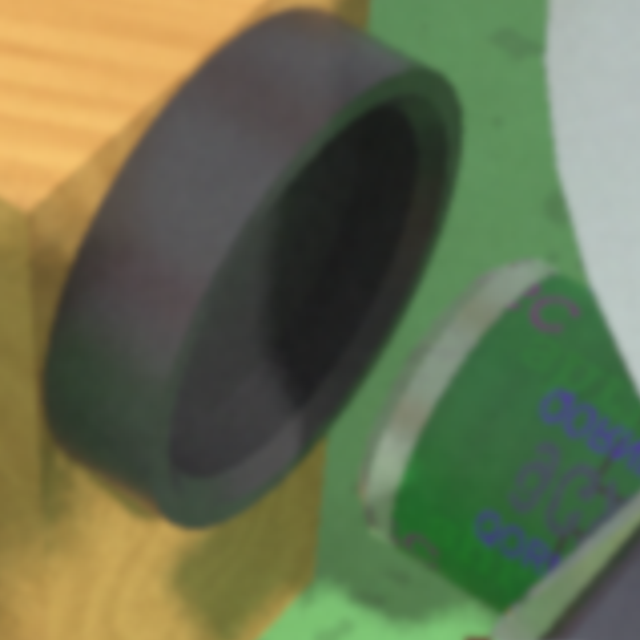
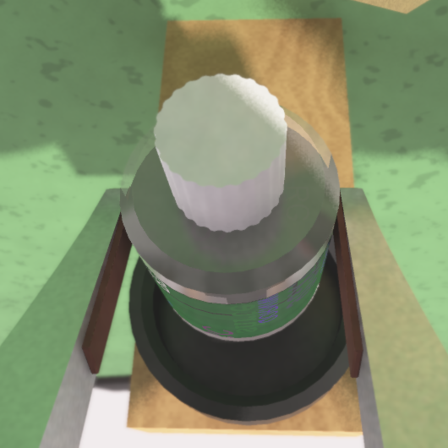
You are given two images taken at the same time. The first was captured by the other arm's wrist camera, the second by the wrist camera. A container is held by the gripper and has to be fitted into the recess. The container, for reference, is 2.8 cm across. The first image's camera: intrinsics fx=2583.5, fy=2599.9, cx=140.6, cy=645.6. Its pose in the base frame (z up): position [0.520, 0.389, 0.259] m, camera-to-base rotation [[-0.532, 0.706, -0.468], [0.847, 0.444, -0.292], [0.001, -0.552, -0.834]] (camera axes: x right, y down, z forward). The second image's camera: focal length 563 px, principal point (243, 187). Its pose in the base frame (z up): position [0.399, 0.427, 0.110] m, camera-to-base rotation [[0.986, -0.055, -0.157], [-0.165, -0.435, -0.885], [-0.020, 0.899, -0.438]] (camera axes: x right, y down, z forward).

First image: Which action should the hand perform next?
It's lined up and straight, so guide it straight in.
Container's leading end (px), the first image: (439, 388)
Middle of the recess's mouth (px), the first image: (312, 307)
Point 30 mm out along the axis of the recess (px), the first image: (590, 474)
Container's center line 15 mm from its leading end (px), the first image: (580, 473)
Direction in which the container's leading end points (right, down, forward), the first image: [-0.78, -0.53, 0.34]
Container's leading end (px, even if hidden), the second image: (240, 261)
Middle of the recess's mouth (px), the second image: (247, 292)
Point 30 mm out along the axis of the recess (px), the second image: (239, 236)
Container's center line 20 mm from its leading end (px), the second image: (233, 216)
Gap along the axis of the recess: 14 mm
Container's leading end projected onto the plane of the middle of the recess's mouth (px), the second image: (244, 284)
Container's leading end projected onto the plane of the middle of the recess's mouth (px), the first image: (316, 314)
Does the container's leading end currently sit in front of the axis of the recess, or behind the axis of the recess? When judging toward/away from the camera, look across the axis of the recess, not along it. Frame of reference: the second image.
Behind
